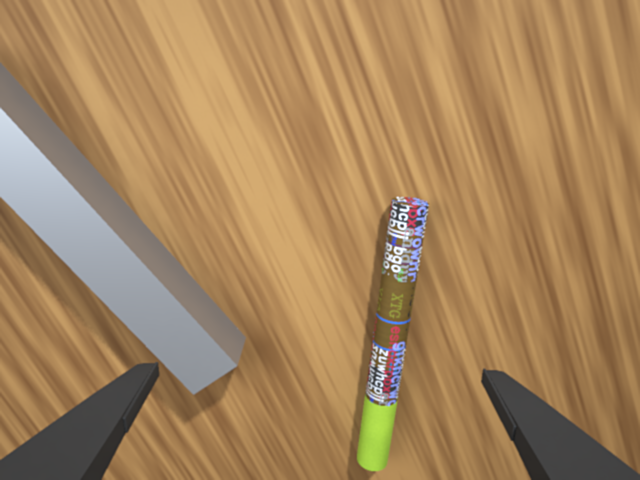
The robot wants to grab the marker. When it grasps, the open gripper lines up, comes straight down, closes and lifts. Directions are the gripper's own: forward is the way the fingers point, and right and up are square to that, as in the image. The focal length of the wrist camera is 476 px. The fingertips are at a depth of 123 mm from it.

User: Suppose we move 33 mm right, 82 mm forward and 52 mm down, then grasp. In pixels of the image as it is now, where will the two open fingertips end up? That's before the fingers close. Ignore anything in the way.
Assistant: (302, 363) and (484, 366)

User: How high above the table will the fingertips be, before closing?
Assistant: 21 mm

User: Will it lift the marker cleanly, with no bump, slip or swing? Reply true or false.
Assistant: false

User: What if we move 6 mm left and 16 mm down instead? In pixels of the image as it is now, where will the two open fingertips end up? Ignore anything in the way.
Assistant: (141, 419) and (451, 426)

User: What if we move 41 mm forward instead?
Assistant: (198, 298) and (444, 303)

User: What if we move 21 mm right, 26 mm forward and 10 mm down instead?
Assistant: (255, 349) and (519, 355)

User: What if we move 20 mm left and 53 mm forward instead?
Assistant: (152, 282) and (380, 286)
